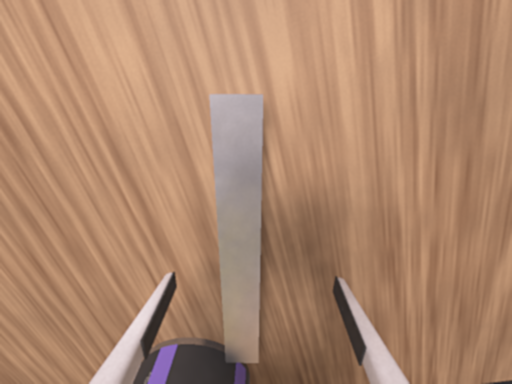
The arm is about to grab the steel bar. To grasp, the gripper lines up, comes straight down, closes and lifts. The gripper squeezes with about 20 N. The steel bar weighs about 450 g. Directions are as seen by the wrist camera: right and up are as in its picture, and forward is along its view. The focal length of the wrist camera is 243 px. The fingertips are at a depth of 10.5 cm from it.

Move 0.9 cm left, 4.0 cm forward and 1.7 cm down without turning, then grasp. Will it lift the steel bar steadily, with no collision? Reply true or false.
true

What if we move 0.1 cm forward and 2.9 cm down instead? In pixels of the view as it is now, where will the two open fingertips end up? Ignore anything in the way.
(177, 344) and (332, 348)
